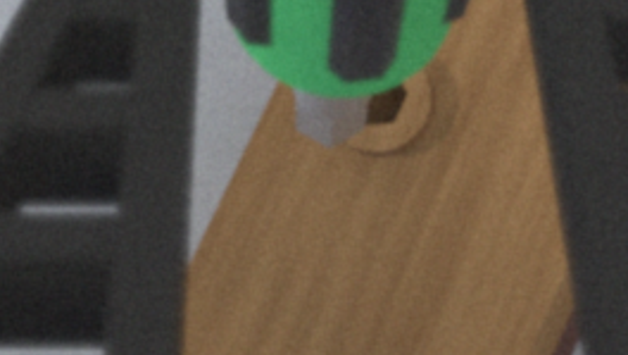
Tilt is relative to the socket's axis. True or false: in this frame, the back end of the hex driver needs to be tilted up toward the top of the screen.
False
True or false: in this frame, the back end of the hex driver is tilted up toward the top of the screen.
True
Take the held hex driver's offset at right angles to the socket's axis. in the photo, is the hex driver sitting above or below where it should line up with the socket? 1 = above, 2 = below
2
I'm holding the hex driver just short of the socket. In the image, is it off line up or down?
down
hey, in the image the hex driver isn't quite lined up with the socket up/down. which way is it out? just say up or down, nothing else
down
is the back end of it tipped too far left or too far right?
right
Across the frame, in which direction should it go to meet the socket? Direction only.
left
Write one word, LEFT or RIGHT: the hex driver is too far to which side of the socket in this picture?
RIGHT
